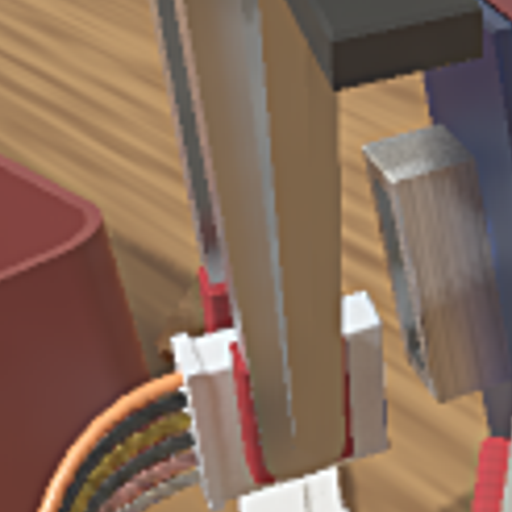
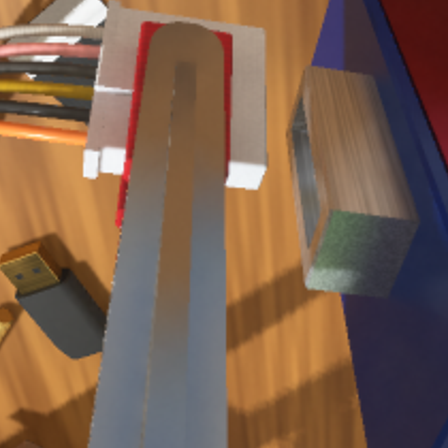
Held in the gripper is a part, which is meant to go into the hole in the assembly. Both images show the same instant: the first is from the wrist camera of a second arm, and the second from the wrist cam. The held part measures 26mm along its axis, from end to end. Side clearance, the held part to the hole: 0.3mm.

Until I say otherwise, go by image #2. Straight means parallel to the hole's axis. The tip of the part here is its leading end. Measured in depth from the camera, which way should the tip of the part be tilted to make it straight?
Toward the camera

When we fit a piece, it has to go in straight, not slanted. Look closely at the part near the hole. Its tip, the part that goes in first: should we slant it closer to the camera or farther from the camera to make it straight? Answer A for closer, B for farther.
A

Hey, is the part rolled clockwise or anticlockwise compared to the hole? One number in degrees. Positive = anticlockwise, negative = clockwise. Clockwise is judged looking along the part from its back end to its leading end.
-19.3

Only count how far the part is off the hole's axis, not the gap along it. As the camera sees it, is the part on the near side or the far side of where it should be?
the far side

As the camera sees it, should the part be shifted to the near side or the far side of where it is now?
the near side

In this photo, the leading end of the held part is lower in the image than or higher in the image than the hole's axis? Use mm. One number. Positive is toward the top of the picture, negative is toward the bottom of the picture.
8

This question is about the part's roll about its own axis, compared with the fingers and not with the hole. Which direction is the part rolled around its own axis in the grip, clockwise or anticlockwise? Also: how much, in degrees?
1.5° anticlockwise

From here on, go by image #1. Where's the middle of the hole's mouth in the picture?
(399, 277)

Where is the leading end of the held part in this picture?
(377, 373)

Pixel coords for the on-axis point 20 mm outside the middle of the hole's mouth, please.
(258, 320)

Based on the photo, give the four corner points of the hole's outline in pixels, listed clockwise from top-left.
(372, 175), (389, 195), (426, 374), (409, 352)

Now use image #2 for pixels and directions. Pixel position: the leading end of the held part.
(262, 105)

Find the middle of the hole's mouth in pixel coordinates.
(304, 165)

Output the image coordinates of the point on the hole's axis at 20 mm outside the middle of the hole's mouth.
(169, 145)

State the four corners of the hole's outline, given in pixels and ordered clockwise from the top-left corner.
(301, 92), (321, 211), (307, 252), (291, 129)

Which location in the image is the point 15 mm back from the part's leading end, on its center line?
(169, 93)

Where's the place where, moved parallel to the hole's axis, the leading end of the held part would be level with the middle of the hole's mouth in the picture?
(296, 110)

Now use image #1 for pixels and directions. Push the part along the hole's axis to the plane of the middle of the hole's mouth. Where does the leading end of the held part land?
(416, 360)
